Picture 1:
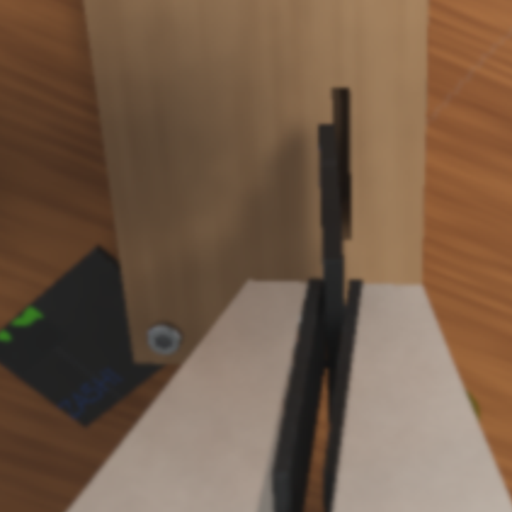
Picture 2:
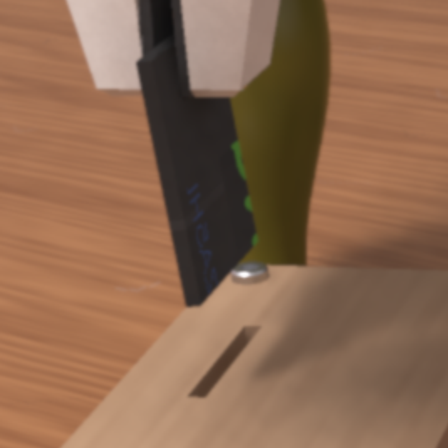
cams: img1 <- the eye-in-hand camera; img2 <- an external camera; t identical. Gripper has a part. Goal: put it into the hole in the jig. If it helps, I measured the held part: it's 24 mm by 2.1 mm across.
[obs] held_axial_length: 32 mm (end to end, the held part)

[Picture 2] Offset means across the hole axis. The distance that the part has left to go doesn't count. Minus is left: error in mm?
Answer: 1 mm
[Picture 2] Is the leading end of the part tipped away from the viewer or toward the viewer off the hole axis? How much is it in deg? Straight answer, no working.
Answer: 2° toward
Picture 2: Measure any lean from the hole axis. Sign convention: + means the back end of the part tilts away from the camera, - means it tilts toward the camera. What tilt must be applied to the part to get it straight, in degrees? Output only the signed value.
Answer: -2
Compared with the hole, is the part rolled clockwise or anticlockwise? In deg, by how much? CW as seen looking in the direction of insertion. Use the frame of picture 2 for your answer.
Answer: 0°
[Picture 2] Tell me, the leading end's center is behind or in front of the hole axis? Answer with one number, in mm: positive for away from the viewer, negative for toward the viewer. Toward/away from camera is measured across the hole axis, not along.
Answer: -1
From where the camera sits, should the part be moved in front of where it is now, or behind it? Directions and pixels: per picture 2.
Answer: behind
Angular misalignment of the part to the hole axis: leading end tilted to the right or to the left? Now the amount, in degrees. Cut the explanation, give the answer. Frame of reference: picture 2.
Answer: 6° right
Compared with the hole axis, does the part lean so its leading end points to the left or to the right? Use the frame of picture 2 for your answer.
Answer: right
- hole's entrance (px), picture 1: (342, 166)
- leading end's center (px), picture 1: (328, 206)
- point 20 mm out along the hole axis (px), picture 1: (329, 241)
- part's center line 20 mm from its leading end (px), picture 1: (332, 292)
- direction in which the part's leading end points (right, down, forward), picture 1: [-0.10, -0.50, 0.86]
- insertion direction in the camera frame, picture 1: [0.02, -0.50, 0.87]
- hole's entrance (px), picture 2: (225, 360)
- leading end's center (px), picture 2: (223, 274)
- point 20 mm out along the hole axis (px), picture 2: (213, 215)
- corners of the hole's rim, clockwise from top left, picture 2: (244, 325), (262, 326), (205, 397), (186, 396)
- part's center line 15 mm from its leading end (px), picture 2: (201, 163)
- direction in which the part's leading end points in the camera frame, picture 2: [0.17, 0.96, 0.22]
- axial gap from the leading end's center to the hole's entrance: 12 mm
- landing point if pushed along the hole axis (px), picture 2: (230, 362)
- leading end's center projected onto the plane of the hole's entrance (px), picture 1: (336, 163)
